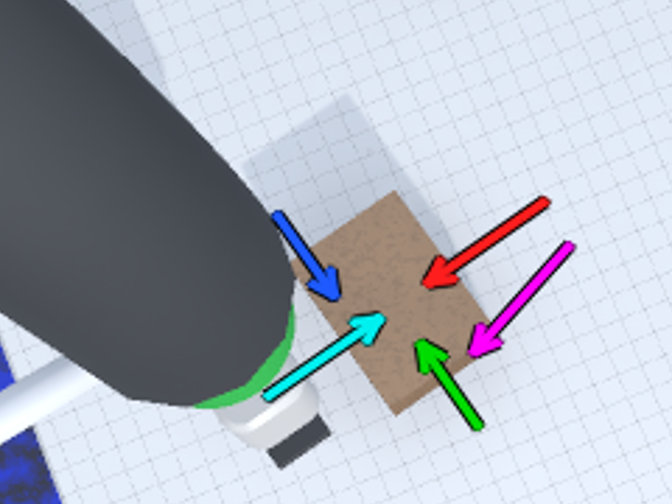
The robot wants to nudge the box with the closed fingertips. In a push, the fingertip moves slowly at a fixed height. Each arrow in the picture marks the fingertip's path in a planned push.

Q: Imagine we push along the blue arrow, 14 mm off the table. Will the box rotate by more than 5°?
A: Yes
